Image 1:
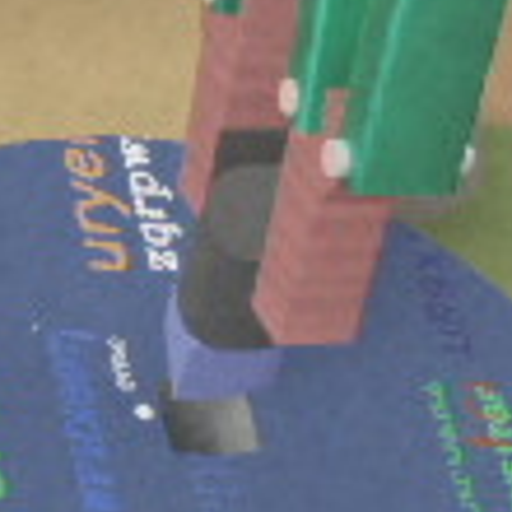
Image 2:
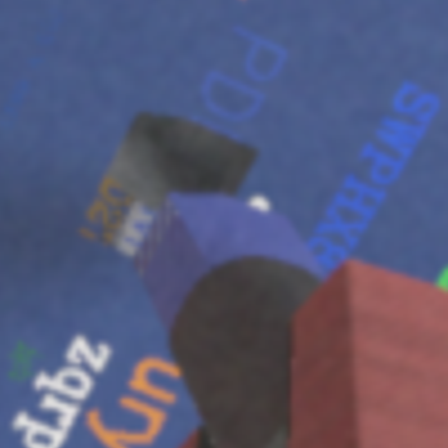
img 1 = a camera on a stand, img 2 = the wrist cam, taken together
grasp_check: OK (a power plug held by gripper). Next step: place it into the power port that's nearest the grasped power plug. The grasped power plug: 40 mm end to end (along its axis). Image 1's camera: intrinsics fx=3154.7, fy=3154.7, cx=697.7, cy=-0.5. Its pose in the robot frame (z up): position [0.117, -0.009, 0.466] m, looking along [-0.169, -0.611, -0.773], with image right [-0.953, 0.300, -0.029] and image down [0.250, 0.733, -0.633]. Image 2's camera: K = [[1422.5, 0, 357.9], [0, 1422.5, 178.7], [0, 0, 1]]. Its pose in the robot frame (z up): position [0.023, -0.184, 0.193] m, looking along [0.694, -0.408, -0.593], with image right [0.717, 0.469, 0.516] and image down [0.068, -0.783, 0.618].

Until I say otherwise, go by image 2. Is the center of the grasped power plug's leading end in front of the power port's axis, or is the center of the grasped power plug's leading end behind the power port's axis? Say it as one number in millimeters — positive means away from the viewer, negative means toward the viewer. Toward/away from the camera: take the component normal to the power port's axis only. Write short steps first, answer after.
Image 2: tip at (205, 244), power port at (179, 169)
Image 1: tip at (218, 358), power port at (207, 418)
Let g be the gap along the axis, d the offset away from image 2's camera, and s the offset to the right in image 2
s ≈ 4.4 mm
In image 2 it looks 7.4 mm out along the axis: 0.47 g + 0.88 d - 0.03 s = 7.4
In image 1 it looks 7.5 mm out along the axis: 0.72 g + 0.39 d - 0.57 s = 7.5
Solving: g = 13.0 mm, d = 1.6 mm
=> 1.6

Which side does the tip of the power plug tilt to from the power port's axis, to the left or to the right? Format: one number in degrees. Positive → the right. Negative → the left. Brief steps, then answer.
Tip at (205, 244)
20 mm back along its center line: (263, 345)
If it were straight, that would be at (188, 351)
The difference has a component of 73.3 px to the right
At about 10.42 px/mm, that's 73.3 / 10.42 = 7.0 mm
Its back end leans asin(7.0 / 20) = 20° that way, so its tip points to the left
=> -20
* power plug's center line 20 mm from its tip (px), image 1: (242, 289)
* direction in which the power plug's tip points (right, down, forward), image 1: [-0.28, 0.56, 0.78]
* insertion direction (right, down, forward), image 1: [-0.52, 0.66, 0.54]
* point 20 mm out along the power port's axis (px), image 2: (160, 258)
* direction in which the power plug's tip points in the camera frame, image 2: [-0.37, -0.45, 0.82]
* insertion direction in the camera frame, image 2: [-0.01, -0.47, 0.88]
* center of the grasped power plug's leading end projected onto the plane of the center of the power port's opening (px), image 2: (215, 187)
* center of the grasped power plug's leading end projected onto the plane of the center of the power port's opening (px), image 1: (177, 414)

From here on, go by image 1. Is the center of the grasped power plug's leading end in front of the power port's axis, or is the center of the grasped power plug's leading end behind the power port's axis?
in front
